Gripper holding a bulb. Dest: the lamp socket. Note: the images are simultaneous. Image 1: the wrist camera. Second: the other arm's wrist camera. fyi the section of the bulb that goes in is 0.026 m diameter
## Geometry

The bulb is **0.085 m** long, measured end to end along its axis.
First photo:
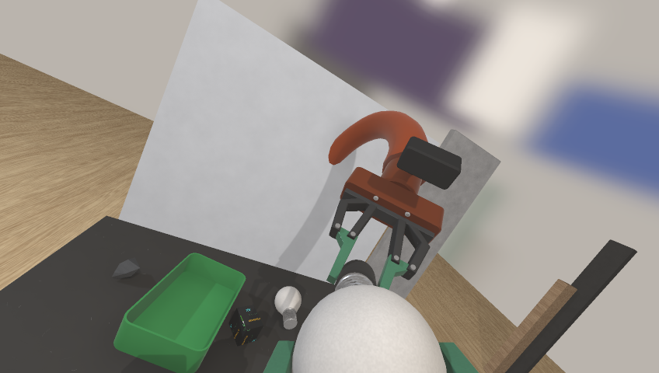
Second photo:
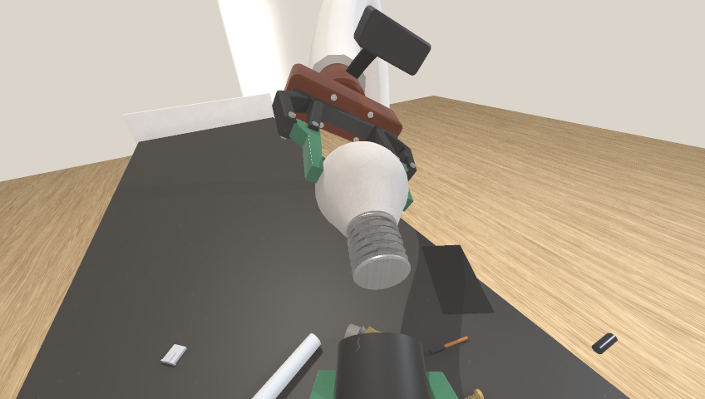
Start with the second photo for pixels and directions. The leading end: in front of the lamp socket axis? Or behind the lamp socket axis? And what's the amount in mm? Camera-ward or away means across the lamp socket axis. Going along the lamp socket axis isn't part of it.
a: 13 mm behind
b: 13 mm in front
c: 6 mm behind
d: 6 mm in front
d

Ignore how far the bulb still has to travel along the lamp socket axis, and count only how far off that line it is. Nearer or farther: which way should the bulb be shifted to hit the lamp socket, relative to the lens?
Farther

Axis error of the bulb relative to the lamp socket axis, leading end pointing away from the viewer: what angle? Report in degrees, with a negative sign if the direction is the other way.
-2

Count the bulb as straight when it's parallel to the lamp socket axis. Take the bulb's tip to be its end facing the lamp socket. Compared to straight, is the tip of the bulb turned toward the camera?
Yes

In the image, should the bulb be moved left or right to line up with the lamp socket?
Left

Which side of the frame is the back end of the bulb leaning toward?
Left

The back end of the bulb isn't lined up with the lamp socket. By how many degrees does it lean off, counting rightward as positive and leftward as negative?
-8°
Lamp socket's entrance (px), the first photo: [355, 292]
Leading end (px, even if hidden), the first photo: [355, 294]
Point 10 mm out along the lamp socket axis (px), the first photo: [354, 297]
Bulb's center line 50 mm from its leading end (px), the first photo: [363, 349]
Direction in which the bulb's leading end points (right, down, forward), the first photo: [0.04, 0.00, 1.00]
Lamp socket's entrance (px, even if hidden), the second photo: [379, 346]
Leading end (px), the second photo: [382, 275]
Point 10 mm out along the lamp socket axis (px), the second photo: [377, 319]
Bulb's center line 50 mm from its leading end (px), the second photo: [363, 197]
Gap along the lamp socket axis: 26 mm
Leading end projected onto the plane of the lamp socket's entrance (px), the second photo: [387, 341]
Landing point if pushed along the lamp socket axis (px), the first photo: [356, 282]
